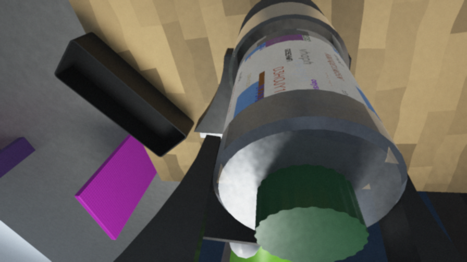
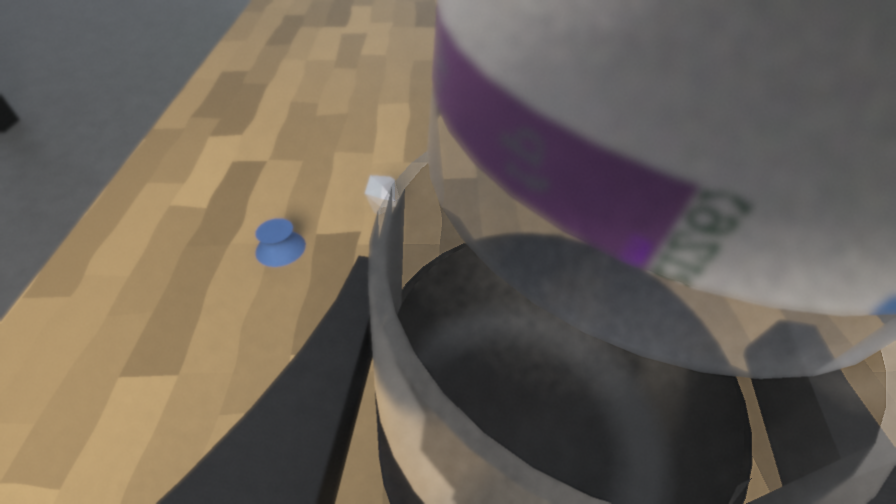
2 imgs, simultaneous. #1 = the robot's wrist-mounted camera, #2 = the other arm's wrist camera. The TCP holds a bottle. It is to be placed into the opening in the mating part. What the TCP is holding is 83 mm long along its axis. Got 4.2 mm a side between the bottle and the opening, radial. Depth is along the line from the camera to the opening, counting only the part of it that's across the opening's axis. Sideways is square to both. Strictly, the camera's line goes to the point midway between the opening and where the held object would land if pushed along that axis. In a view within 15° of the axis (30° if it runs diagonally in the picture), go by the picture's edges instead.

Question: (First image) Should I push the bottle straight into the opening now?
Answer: Yes. It's lined up and straight, so guide it straight in.
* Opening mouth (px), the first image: (286, 77)
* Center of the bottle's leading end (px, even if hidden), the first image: (287, 80)
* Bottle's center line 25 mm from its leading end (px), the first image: (291, 106)
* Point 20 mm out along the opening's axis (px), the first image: (288, 95)
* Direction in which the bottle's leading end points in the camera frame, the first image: [0.12, -0.61, 0.78]
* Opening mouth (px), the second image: (620, 254)
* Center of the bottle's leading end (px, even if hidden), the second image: (646, 180)
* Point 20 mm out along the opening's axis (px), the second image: (696, 118)
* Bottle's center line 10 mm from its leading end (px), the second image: (686, 104)
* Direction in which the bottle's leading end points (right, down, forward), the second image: [-0.09, 0.68, 0.73]
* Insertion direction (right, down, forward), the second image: [-0.09, 0.68, 0.73]
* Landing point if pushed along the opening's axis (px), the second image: (616, 238)
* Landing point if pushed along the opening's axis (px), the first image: (286, 71)
